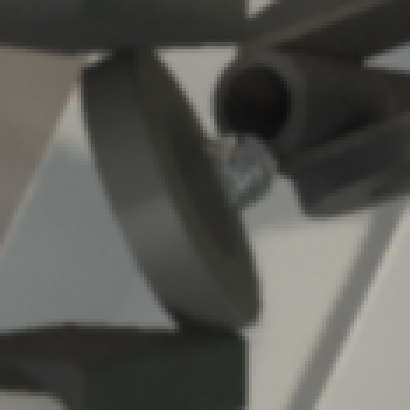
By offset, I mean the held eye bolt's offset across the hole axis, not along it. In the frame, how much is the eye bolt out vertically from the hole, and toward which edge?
7 mm, toward the bottom edge

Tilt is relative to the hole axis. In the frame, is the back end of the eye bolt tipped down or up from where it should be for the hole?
down

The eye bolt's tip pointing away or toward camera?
away

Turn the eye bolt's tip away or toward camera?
toward

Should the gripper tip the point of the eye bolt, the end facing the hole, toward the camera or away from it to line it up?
Toward the camera
